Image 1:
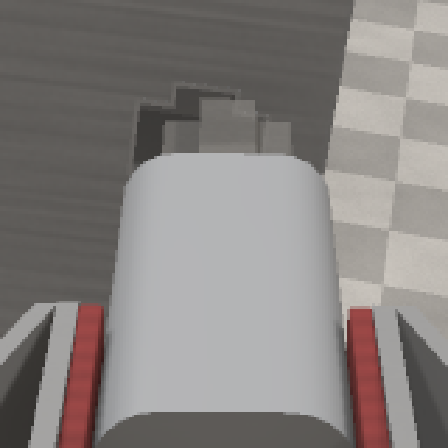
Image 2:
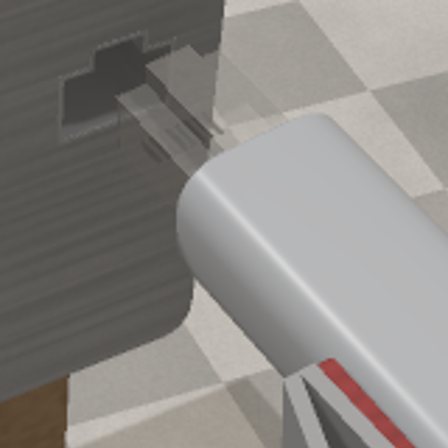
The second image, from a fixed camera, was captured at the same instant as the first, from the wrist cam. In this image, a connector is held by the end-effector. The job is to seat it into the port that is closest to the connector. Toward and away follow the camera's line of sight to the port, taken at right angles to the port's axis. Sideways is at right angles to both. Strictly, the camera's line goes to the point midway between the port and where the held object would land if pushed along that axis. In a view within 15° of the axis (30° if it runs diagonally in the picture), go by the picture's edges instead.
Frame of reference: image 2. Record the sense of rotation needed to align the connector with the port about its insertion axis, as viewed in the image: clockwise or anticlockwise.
clockwise
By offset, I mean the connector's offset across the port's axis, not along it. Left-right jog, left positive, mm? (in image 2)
3.2 mm
